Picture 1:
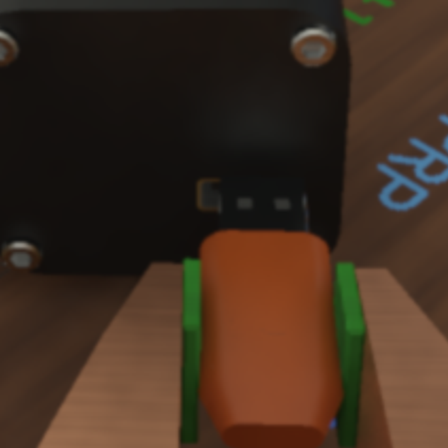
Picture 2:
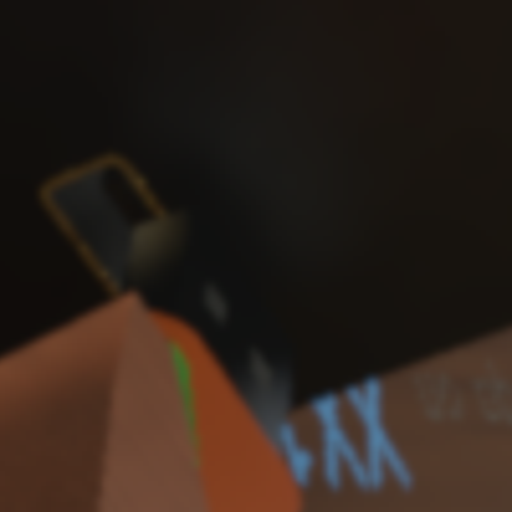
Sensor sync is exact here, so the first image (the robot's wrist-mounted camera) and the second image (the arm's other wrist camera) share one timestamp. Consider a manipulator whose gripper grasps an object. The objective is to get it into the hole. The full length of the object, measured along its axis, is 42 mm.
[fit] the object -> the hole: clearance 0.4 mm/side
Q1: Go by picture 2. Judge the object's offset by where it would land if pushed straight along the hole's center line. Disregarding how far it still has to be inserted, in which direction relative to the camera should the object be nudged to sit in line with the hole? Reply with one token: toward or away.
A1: away
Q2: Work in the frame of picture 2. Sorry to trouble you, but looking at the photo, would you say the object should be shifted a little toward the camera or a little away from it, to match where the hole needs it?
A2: away
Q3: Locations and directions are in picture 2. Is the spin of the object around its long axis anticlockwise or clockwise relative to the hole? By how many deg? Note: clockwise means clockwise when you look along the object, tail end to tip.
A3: clockwise, 2°
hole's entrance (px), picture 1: (243, 194)
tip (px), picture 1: (261, 187)
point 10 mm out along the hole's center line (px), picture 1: (245, 244)
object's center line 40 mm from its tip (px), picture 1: (272, 426)
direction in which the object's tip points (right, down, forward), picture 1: [0.03, -0.55, 0.83]
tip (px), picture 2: (216, 288)
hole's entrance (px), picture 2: (137, 252)
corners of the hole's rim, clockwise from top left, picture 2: (44, 190), (117, 159), (228, 313), (156, 342)
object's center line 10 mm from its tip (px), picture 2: (196, 398)
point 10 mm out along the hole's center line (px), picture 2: (113, 357)
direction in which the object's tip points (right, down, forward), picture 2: [0.20, -0.46, 0.86]
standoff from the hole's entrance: 3 mm
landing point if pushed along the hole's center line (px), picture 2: (222, 254)
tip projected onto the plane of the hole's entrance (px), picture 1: (260, 171)
